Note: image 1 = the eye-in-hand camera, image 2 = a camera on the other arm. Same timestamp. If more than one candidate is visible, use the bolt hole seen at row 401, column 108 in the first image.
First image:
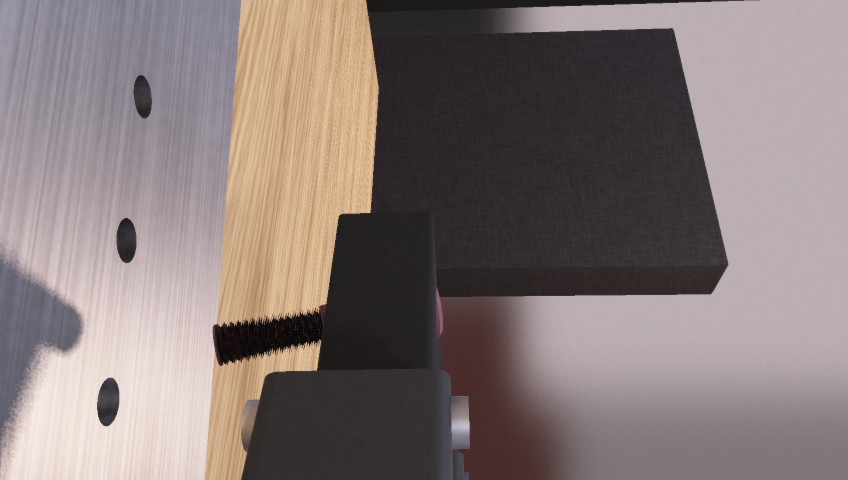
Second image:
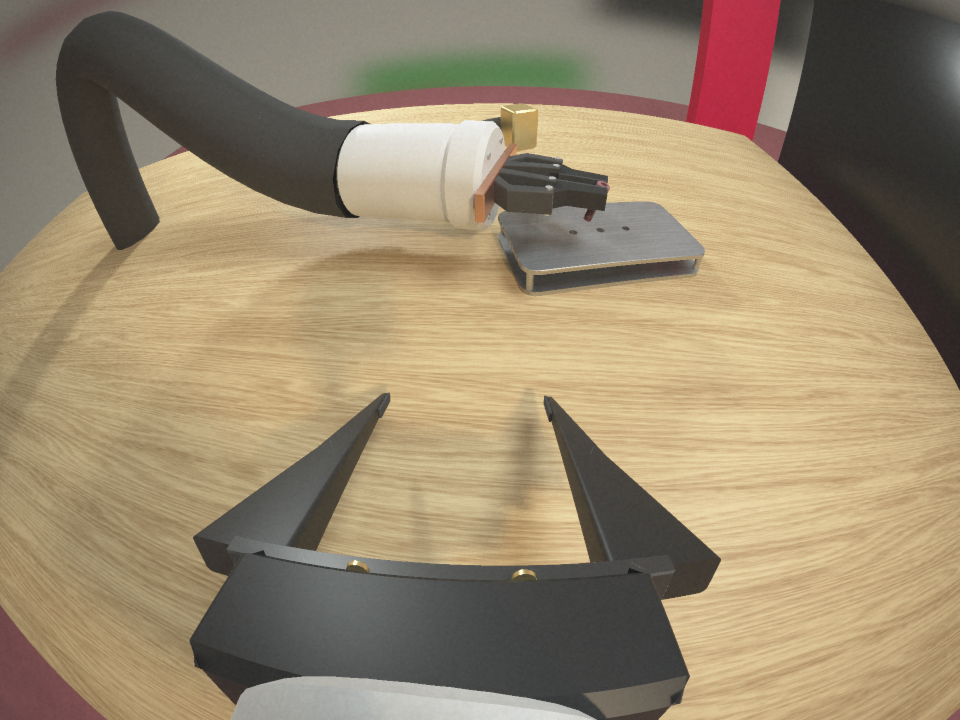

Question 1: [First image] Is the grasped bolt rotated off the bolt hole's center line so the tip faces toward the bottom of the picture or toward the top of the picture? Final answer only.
down
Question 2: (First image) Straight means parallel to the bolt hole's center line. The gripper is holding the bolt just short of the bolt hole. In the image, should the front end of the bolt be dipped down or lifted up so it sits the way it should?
up
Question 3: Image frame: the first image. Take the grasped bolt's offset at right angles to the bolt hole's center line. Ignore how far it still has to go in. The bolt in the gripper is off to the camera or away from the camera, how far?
Away from the camera, 5 mm.
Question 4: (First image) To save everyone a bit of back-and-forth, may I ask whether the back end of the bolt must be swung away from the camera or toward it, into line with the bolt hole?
Toward
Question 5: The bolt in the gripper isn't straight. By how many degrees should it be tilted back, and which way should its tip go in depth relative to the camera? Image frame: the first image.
11°, tip away from the camera
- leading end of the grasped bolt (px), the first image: (216, 345)
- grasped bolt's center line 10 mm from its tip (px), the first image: (289, 331)
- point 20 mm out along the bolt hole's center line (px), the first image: (260, 401)
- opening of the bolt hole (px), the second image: (573, 232)
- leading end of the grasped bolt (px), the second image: (587, 219)
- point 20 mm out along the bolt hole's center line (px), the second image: (576, 208)
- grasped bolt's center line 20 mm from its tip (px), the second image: (597, 197)
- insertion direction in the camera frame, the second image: [0.04, 0.65, 0.76]
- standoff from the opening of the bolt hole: 12 mm
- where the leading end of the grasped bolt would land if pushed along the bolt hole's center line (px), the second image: (585, 234)
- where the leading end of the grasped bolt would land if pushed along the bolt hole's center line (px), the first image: (127, 346)
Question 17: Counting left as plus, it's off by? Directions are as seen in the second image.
-9 mm
